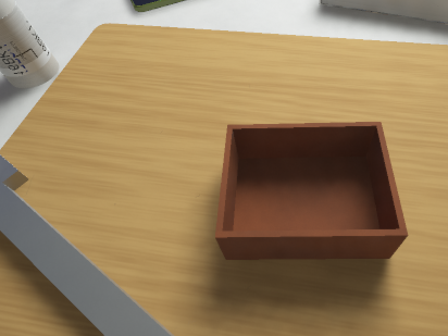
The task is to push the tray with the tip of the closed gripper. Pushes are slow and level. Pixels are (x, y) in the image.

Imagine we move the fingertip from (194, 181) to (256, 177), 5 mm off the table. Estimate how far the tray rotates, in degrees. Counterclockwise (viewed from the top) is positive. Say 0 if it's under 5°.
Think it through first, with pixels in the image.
In the image, it goes mostly right.
The center of mass is at (305, 192). Projected to the push's height, it's at (304, 199).
The push's line passes above the center of mass.
Pushing right, above the center of mass, turns it clockwise.
Answer: -15
